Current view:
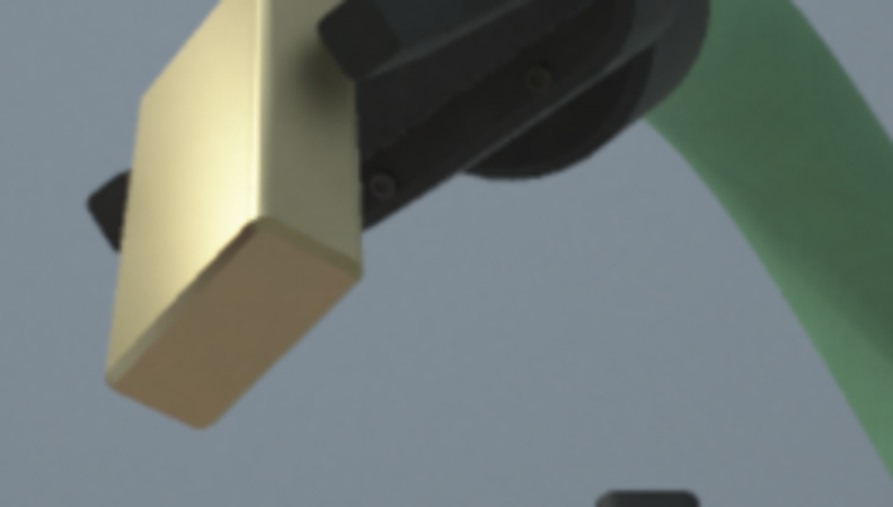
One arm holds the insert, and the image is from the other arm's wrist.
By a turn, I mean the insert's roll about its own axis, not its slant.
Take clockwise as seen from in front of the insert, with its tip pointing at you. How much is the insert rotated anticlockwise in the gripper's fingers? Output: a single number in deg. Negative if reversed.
+11
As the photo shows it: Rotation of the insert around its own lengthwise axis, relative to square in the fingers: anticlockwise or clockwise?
anticlockwise
